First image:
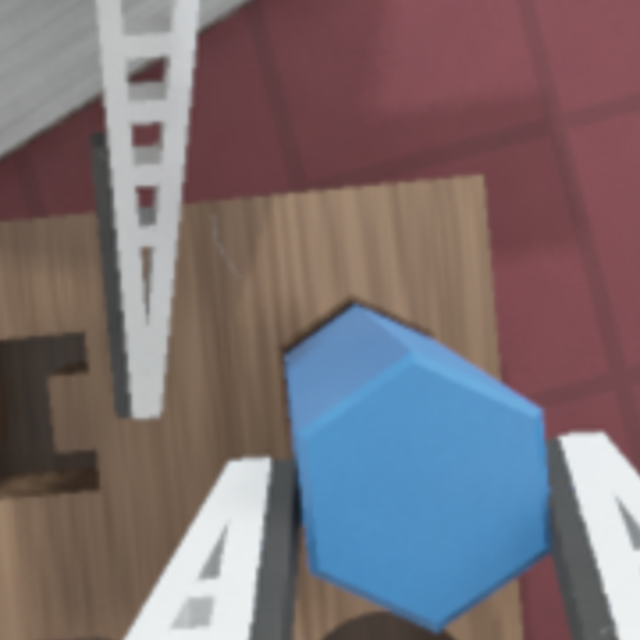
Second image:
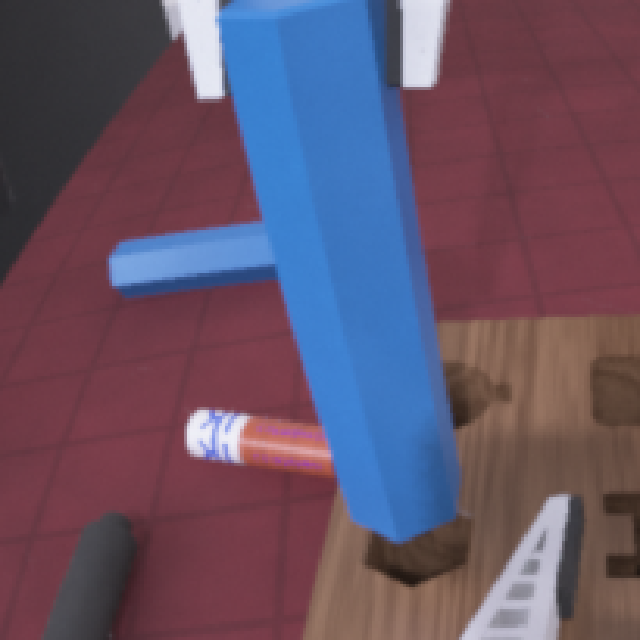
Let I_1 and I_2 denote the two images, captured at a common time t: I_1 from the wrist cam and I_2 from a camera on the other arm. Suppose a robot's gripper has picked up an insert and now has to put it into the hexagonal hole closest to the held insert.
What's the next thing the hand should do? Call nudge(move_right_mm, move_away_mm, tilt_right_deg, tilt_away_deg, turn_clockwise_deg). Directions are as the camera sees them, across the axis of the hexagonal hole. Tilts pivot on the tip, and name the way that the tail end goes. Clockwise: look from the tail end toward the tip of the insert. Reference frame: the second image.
nudge(0.1, 0.2, 0, 0, 0)
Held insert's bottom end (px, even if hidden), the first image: x=363, y=392
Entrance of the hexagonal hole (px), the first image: x=359, y=386
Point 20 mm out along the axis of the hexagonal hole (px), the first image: x=367, y=398
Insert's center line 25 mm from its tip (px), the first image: x=374, y=409
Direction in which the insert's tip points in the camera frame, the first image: [0.02, -0.07, 1.00]
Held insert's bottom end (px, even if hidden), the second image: x=407, y=499
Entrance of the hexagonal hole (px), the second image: x=417, y=538
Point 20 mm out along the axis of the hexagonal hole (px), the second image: x=400, y=469
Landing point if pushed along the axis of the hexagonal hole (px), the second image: x=417, y=539
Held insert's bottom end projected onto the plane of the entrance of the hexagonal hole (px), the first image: x=359, y=384
